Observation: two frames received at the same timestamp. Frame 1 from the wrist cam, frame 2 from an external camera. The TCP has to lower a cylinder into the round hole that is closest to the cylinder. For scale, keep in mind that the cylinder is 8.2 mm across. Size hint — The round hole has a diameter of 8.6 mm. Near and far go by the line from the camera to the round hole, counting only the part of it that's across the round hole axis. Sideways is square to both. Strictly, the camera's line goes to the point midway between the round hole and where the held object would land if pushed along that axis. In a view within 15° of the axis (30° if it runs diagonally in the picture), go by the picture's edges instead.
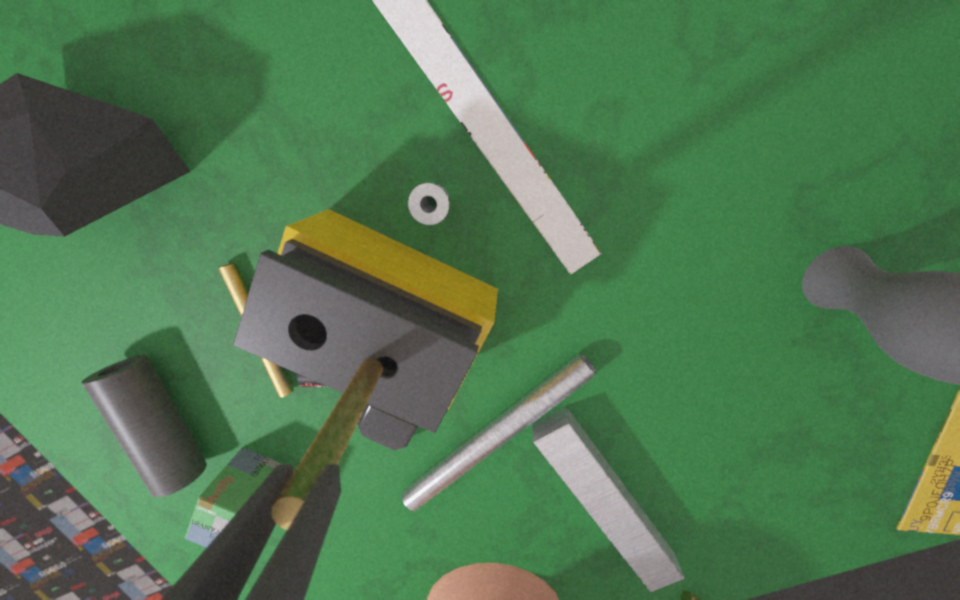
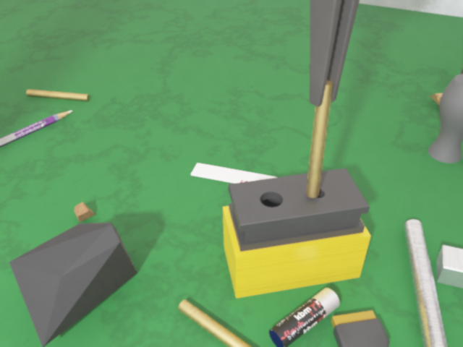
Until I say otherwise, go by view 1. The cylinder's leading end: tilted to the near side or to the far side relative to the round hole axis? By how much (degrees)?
Far side, 6.9°

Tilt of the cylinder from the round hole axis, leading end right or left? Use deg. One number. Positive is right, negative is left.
-1.4
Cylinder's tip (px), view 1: (371, 368)
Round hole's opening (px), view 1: (386, 367)
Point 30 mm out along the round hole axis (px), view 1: (360, 414)
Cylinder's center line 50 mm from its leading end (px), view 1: (328, 446)
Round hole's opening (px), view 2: (317, 192)
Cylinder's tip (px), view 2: (312, 194)
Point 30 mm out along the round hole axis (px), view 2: (323, 155)
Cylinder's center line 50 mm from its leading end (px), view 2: (320, 123)
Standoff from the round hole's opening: 1.5 mm
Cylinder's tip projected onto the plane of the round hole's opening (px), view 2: (312, 195)
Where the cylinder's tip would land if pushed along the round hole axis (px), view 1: (372, 366)

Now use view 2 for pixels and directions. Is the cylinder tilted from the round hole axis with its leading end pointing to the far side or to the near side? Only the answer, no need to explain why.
Near side
